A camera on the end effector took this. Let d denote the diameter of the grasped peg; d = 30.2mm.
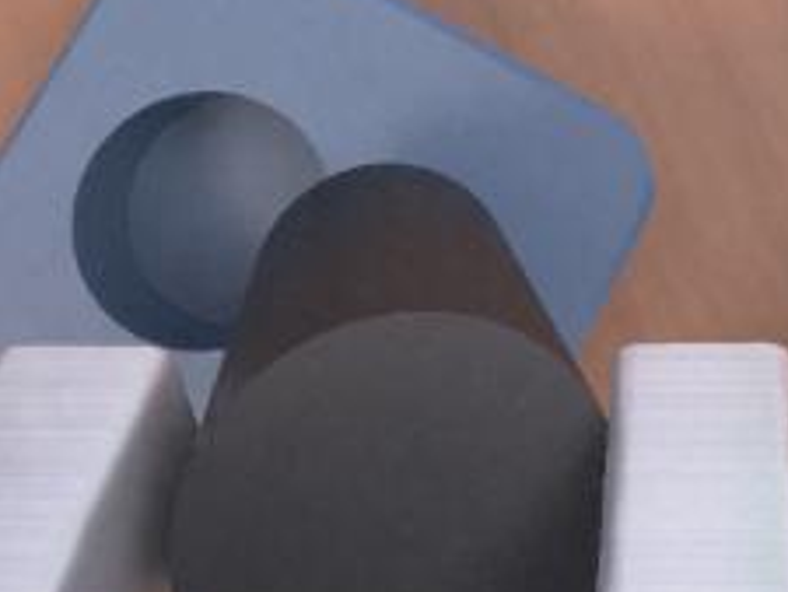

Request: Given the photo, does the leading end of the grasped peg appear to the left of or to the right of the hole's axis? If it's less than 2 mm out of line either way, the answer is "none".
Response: Right
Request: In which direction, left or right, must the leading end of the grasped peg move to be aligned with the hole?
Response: Left
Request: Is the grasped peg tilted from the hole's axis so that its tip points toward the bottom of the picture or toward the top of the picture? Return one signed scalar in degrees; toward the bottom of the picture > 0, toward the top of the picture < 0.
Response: -7
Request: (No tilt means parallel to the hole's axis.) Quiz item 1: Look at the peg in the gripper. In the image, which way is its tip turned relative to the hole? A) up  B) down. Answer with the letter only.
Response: A
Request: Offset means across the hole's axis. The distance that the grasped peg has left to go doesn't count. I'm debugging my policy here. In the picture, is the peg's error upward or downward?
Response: Downward
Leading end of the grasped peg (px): (384, 290)
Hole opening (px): (203, 220)
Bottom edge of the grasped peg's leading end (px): (381, 417)
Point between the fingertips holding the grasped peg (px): (415, 435)
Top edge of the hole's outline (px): (209, 91)
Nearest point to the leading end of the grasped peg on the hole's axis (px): (172, 227)
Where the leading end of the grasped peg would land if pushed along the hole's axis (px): (399, 277)
